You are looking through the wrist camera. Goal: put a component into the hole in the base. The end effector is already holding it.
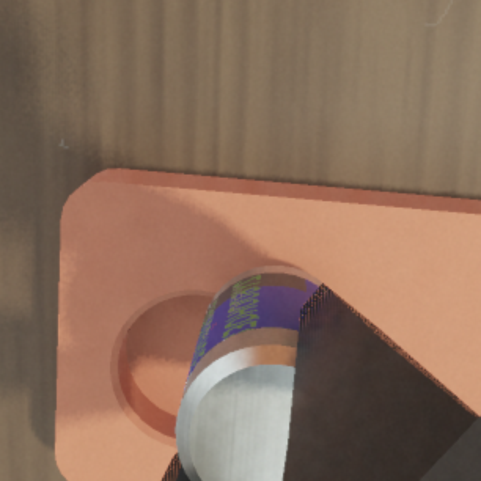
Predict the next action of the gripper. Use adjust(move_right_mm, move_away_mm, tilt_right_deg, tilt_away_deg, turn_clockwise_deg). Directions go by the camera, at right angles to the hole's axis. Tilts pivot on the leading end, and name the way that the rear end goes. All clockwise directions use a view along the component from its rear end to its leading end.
adjust(-13.3, 10.7, 0, 0, 0)
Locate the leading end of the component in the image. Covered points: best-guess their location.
(275, 332)
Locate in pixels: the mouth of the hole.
(194, 372)
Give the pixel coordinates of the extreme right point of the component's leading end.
(334, 342)
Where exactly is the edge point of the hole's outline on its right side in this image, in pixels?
(271, 384)
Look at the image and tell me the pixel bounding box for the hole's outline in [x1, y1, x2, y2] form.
[117, 296, 272, 444]
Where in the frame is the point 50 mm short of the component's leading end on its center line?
(270, 441)
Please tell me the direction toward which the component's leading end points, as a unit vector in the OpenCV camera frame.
[0.00, -0.29, 0.96]
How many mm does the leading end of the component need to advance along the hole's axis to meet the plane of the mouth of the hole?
2.5 mm
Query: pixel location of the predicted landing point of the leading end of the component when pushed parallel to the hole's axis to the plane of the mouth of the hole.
(275, 328)
